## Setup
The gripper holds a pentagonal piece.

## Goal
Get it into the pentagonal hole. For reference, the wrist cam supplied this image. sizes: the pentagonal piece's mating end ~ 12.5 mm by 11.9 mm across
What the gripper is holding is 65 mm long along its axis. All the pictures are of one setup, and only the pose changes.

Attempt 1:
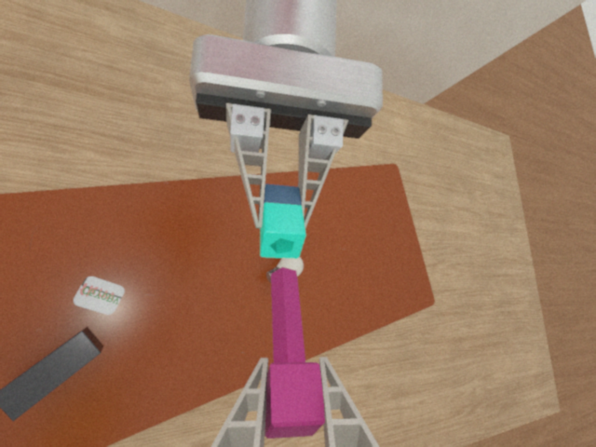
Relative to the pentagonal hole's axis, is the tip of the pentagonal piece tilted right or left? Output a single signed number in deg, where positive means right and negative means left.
0

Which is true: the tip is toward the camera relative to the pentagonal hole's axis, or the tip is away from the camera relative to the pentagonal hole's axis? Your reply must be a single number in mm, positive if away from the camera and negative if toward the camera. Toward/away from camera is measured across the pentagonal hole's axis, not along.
0.1

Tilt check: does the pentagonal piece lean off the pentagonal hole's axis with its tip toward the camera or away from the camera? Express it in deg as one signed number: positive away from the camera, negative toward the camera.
0

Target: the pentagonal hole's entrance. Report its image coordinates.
[282, 246]

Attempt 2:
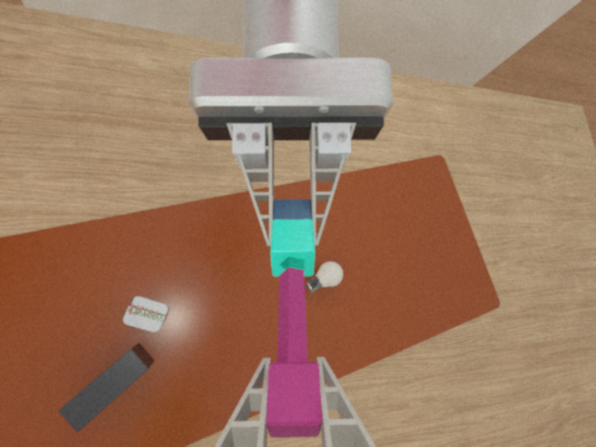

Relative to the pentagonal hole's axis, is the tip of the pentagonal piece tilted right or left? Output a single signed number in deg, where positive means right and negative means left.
0

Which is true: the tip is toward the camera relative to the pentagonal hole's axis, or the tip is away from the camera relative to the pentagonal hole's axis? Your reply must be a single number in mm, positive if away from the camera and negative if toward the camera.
0.0

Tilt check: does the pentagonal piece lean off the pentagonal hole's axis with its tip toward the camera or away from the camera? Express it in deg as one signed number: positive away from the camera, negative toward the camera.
0

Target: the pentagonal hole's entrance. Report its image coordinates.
[292, 264]

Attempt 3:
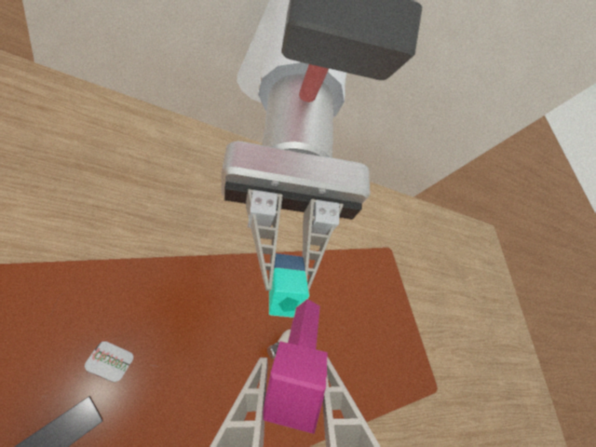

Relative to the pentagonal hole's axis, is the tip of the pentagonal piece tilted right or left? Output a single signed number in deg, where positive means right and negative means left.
9

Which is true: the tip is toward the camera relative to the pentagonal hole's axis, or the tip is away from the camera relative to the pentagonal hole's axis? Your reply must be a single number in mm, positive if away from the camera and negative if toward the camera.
-19.0

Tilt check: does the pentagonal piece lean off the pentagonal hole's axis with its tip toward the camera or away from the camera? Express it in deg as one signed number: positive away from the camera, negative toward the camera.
19

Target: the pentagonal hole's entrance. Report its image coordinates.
[288, 304]
